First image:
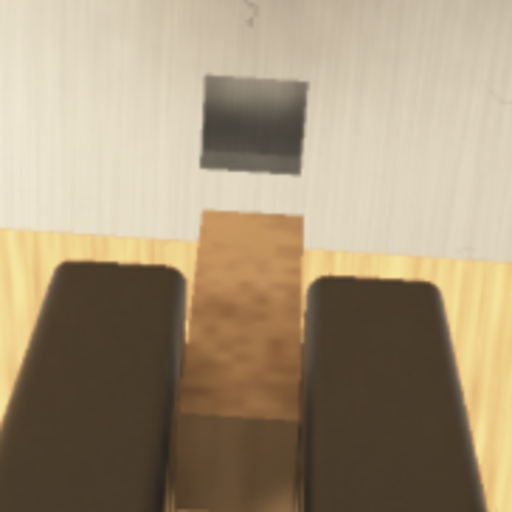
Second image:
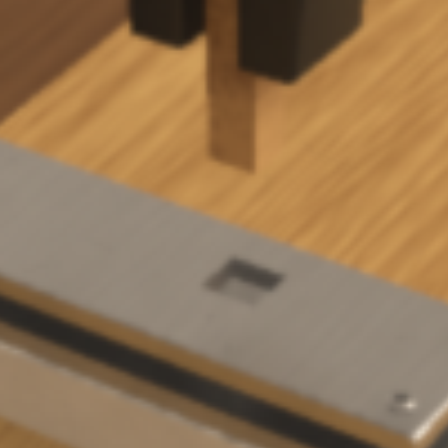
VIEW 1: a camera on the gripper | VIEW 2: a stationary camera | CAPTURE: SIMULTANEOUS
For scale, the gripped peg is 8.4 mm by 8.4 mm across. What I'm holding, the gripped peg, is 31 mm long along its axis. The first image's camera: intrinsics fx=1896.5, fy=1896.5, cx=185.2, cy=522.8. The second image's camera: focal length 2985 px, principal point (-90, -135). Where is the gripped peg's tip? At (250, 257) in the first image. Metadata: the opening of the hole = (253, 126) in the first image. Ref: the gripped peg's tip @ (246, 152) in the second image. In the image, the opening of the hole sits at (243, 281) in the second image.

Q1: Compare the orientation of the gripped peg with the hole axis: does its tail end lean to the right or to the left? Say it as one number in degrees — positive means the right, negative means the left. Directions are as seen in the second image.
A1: -1

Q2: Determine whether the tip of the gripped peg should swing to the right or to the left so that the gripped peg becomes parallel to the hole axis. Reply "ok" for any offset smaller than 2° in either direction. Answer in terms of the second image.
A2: ok

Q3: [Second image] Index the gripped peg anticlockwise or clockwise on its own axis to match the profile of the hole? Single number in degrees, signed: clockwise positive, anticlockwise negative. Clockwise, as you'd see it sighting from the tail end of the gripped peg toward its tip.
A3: 1

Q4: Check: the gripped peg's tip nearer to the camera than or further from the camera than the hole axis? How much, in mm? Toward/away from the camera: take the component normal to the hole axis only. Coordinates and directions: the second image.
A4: further, 0.9 mm

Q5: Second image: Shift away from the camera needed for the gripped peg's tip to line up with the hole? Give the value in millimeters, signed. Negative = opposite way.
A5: -0.9

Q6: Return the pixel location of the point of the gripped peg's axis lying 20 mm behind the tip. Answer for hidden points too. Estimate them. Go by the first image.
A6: (241, 382)

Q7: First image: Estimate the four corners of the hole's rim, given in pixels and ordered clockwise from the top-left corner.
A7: (204, 74), (309, 81), (301, 175), (199, 169)

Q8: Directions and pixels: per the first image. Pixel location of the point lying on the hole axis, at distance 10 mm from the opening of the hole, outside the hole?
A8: (250, 177)

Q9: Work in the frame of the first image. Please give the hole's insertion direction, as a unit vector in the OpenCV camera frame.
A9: [0.06, -0.62, 0.78]

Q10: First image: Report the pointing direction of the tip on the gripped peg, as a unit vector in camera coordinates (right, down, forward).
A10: [0.06, -0.58, 0.81]

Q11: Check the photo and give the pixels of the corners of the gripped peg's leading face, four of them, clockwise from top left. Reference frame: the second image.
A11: (207, 158), (237, 131), (285, 147), (256, 175)

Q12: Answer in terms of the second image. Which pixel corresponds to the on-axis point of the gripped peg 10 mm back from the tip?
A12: (246, 97)

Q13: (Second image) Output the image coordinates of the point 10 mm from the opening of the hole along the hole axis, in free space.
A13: (244, 226)

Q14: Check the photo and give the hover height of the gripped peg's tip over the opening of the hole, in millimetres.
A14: 22.6 mm

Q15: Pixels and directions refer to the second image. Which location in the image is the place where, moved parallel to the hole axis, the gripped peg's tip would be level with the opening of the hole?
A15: (244, 278)

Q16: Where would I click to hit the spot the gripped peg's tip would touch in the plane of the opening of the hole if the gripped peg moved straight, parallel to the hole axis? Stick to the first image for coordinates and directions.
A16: (257, 134)
